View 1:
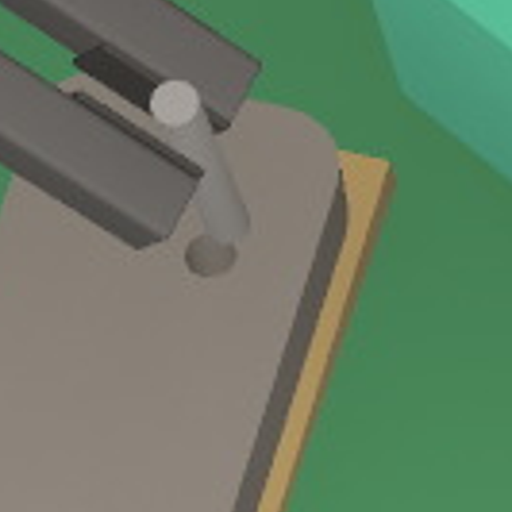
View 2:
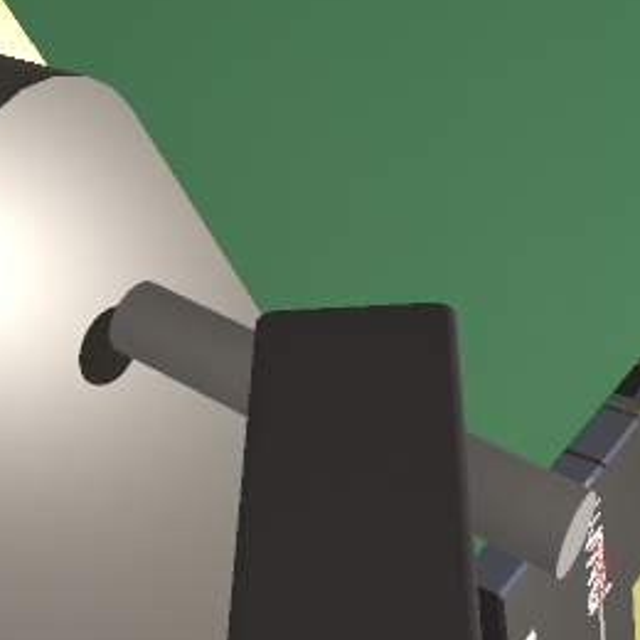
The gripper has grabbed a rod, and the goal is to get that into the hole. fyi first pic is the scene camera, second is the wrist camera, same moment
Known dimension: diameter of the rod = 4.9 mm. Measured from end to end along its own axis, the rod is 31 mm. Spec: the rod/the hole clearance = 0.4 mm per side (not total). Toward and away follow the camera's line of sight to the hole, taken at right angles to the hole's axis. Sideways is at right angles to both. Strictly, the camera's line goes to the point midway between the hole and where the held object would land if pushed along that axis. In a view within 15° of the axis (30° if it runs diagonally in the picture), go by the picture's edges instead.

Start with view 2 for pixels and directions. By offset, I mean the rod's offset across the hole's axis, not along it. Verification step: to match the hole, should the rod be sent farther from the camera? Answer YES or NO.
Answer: YES
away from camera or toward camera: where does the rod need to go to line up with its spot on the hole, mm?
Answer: away from camera, 2.1 mm
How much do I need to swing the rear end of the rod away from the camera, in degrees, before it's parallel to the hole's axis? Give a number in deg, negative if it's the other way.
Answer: -6
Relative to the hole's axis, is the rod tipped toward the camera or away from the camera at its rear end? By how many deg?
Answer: 6° away
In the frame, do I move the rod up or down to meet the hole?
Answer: down
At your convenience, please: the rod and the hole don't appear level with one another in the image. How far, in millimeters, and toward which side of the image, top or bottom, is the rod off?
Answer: Toward the top, 2.3 mm
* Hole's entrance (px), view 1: (210, 255)
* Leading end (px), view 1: (228, 224)
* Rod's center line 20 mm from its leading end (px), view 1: (194, 148)
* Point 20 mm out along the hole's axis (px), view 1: (186, 161)
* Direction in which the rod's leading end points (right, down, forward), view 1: [0.00, 0.23, 0.97]
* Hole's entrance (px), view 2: (110, 345)
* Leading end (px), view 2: (136, 316)
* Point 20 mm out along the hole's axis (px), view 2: (352, 449)
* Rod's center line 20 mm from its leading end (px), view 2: (397, 446)
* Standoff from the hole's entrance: 2.8 mm
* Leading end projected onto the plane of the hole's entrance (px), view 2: (106, 304)
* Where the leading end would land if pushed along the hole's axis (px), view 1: (231, 236)
